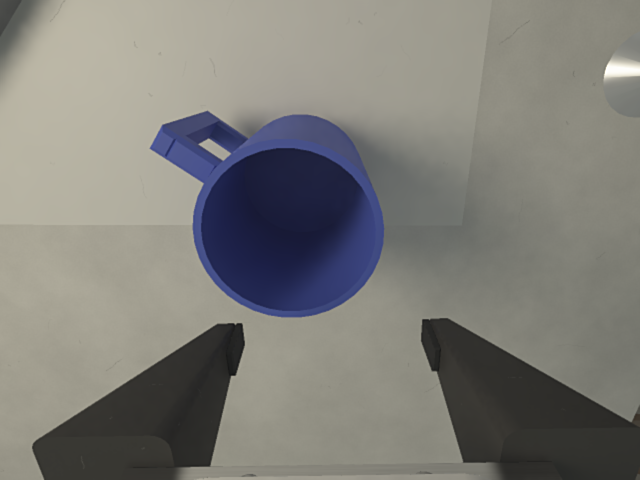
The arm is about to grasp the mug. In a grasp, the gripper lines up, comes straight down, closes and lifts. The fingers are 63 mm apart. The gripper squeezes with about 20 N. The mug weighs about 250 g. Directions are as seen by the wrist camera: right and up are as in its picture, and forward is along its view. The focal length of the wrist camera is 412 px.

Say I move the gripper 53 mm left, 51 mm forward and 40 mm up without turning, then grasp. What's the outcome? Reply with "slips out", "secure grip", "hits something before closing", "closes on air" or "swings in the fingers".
secure grip

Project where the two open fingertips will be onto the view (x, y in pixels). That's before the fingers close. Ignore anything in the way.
(153, 225) and (284, 221)

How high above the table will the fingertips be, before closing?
80 mm
